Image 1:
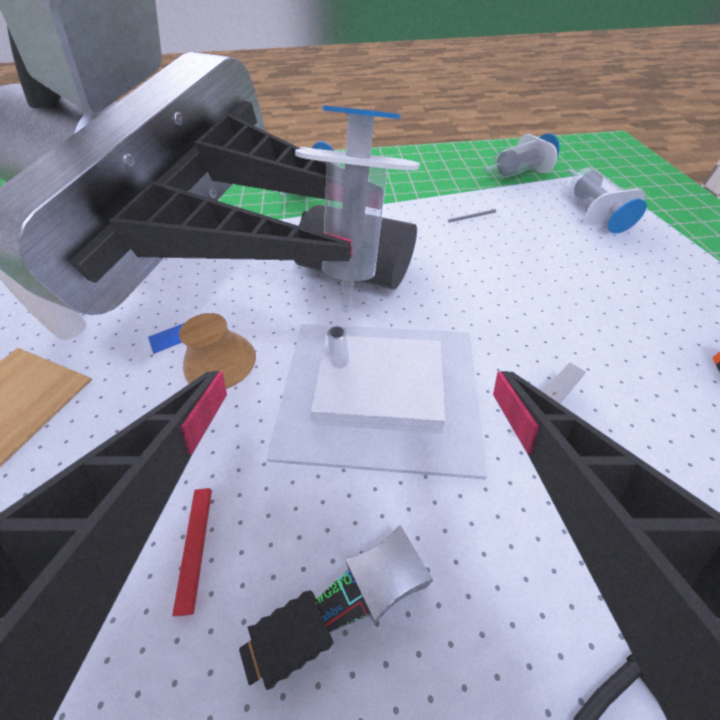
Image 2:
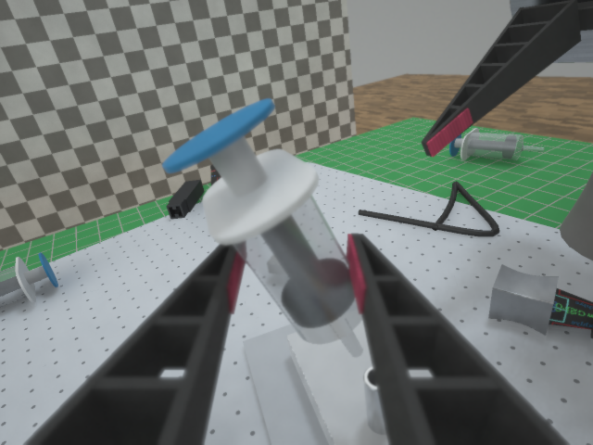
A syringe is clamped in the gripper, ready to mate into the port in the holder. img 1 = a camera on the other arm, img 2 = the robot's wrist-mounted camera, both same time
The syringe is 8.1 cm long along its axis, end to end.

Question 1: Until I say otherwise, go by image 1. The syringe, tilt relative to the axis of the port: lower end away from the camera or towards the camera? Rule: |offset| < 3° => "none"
Towards
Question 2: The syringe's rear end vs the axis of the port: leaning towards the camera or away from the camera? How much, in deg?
Away, 17°
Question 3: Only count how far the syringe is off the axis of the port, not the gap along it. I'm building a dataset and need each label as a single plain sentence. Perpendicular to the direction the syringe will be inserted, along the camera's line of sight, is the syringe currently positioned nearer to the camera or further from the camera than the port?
It is positioned further from the camera.
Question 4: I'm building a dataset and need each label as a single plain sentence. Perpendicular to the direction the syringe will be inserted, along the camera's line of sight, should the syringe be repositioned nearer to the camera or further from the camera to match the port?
It should be repositioned nearer to the camera.
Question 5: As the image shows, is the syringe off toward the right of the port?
Yes
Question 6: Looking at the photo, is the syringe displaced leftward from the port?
No
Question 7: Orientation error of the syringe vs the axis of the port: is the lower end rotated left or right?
Left
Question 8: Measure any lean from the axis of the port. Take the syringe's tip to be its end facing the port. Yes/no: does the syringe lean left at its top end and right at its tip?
no
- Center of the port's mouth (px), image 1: [336, 331]
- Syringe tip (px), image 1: [345, 310]
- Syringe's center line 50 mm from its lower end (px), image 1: [354, 200]
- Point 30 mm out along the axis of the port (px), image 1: [331, 284]
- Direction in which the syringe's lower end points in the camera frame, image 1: [-0.09, 0.83, 0.55]
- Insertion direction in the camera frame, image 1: [0.02, 0.62, 0.78]
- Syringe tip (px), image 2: [356, 351]
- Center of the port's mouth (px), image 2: [378, 377]
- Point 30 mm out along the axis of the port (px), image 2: [374, 307]
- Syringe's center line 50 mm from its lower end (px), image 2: [282, 234]
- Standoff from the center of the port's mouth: 10 mm
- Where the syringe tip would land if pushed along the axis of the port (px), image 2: [358, 372]
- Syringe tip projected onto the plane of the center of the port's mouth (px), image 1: [346, 325]
